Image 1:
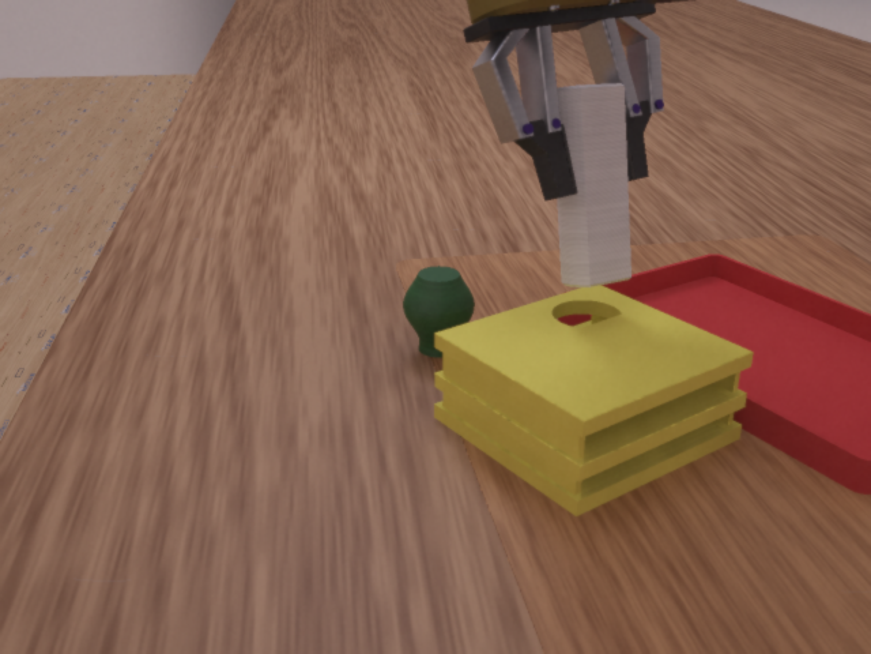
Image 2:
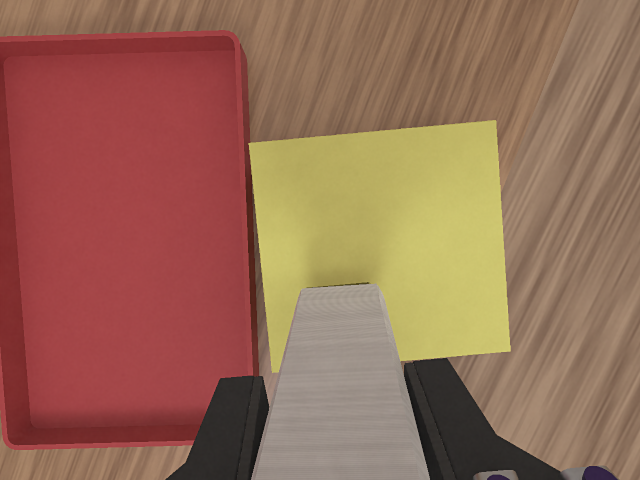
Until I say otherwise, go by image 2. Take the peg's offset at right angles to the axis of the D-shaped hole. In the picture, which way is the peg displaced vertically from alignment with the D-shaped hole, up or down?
Up
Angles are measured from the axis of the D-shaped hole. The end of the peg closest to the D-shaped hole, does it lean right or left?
It leans right.
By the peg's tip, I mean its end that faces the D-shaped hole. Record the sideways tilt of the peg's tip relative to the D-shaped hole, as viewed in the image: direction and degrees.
Right, 3°
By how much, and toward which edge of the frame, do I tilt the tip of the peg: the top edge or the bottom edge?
15° toward the bottom edge
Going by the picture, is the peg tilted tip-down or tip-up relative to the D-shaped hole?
tip-up
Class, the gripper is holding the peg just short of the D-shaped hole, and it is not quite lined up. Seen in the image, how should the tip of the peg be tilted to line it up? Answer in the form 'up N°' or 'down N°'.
down 15°
